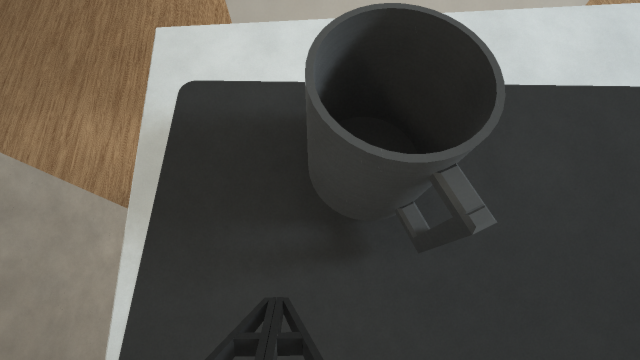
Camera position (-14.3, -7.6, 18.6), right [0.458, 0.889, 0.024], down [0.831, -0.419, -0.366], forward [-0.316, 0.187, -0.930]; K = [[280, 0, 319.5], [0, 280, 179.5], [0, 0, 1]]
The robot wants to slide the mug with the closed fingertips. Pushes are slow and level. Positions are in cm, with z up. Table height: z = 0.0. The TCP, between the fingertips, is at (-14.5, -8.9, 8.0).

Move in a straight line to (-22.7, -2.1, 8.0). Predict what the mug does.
It slides, and turns clockwise by about 35° (seen from above).

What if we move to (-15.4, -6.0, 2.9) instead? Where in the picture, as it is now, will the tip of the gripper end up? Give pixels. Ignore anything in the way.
(329, 256)

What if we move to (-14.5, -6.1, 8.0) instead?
(346, 266)
